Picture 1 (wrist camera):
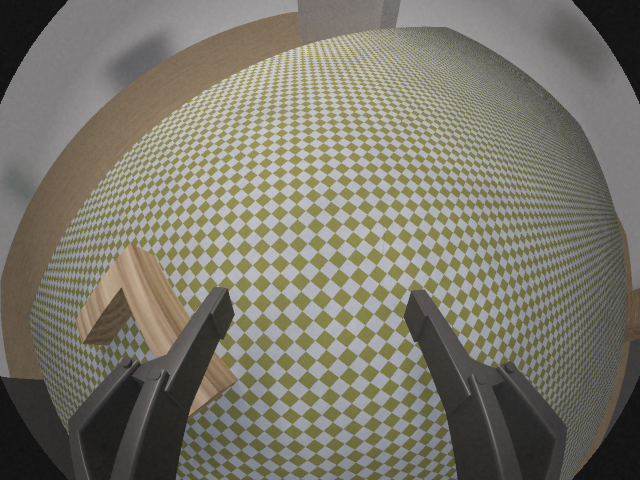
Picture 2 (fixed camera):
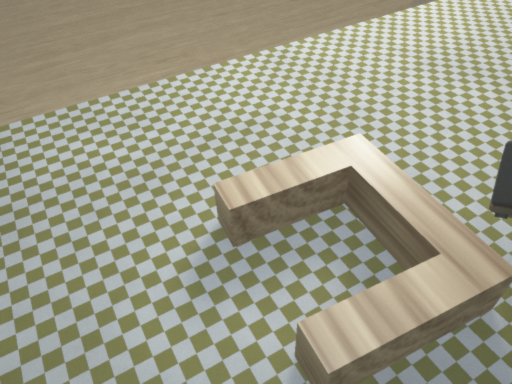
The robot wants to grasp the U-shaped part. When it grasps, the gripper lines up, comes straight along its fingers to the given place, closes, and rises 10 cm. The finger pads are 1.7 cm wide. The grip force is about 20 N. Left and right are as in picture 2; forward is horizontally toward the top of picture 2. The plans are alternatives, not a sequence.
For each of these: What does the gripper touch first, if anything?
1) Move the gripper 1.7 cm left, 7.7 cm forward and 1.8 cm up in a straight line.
Nothing
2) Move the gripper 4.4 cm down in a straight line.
The U-shaped part
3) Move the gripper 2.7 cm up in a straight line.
Nothing
